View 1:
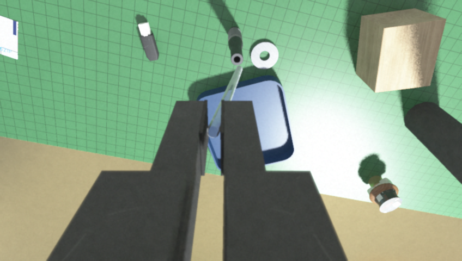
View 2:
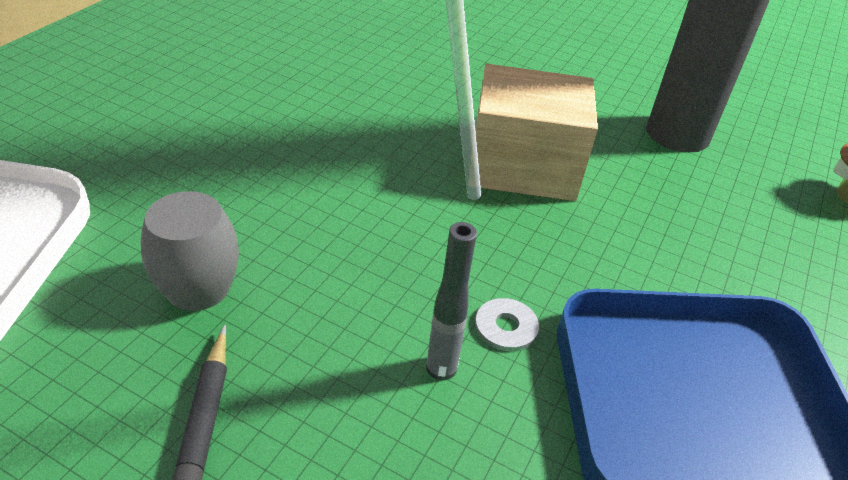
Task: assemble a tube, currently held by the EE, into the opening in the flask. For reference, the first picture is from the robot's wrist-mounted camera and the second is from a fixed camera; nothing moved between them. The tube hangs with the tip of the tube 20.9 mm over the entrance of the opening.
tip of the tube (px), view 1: (239, 68)
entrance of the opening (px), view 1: (237, 59)
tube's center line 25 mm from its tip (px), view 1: (237, 74)
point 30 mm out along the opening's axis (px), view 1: (238, 70)
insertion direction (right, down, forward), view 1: [0.00, -0.53, 0.85]
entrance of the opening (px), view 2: (463, 230)
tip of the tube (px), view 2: (474, 195)
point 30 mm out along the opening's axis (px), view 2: (471, 180)
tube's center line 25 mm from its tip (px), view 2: (469, 152)
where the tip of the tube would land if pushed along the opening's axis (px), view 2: (468, 229)
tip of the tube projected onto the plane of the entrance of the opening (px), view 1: (238, 61)

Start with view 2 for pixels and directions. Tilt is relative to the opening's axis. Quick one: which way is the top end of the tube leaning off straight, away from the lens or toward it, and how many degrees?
Toward the lens, 6°

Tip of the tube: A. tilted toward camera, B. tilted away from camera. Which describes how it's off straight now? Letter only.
B

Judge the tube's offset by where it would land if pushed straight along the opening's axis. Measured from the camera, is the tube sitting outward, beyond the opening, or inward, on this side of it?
Outward

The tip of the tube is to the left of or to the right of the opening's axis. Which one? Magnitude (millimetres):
2 mm right

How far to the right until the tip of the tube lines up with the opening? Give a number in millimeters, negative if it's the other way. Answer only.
-2

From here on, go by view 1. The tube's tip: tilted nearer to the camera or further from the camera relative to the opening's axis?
further

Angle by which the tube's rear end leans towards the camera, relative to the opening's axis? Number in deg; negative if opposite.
11
